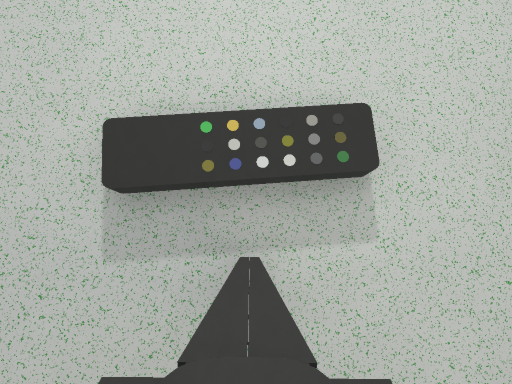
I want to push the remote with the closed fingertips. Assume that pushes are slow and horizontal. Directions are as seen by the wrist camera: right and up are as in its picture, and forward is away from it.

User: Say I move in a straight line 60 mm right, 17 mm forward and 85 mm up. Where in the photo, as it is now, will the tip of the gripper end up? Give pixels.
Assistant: [343, 127]

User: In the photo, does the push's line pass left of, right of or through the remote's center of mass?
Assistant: Right of it

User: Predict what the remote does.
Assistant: It slides, and turns counterclockwise by about 20° (seen from above).

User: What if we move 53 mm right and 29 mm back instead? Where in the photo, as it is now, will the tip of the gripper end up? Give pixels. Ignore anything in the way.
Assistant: [357, 279]

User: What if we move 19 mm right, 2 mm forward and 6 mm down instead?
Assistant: [280, 273]
